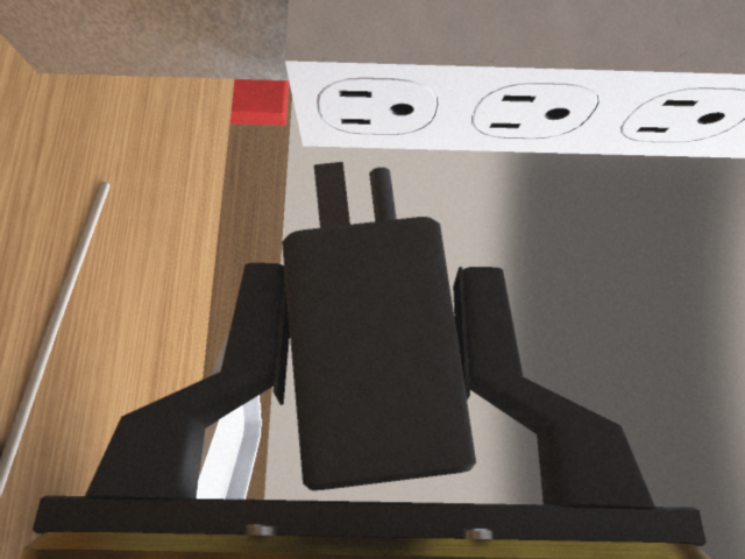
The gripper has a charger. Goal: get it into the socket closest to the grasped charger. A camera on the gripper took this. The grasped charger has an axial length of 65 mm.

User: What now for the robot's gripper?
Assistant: Swing the charger's tail end 8 degrees to the left, pivoting on its tip. Shift the charger 0.005 m to the right and 0.004 m away from the viewer. Then guide it straight in.
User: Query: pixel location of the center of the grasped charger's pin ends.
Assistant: (353, 173)
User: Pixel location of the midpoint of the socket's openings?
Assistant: (377, 109)
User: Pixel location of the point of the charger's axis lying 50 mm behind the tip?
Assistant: (380, 399)
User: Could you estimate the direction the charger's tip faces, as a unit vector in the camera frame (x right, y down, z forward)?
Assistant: [-0.12, -0.97, 0.22]
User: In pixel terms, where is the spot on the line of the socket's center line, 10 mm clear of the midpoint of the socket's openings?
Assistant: (376, 147)
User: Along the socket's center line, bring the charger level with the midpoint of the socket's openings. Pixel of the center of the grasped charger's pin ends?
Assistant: (355, 98)
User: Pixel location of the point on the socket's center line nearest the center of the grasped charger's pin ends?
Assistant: (375, 181)
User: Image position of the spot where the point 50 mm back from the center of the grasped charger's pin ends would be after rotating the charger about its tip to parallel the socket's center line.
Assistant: (347, 401)
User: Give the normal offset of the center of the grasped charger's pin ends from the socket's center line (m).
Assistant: 0.007 m
